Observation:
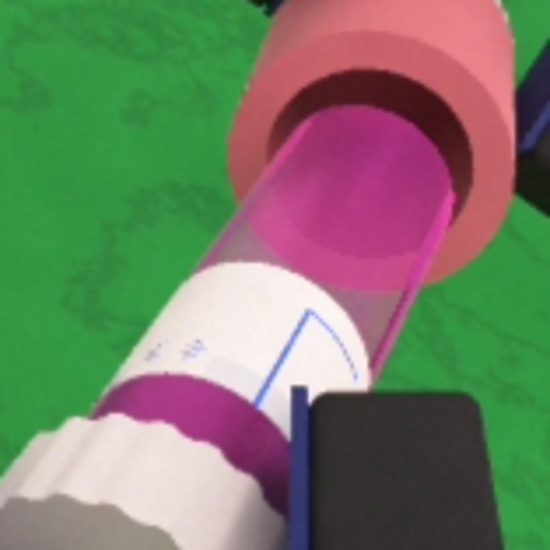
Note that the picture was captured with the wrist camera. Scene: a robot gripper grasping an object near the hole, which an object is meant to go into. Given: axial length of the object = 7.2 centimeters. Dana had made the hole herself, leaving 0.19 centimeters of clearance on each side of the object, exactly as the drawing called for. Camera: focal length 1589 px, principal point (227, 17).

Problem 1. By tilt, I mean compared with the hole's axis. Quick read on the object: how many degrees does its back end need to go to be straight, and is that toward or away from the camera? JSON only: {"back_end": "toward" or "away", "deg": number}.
{"back_end": "toward", "deg": 4}
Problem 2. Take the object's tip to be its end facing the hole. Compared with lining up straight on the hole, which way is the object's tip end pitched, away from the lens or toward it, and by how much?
Toward the lens, 4°
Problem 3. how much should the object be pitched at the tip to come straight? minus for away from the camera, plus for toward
-4°
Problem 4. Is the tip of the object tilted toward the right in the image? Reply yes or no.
yes
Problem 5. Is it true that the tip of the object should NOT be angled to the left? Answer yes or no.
no
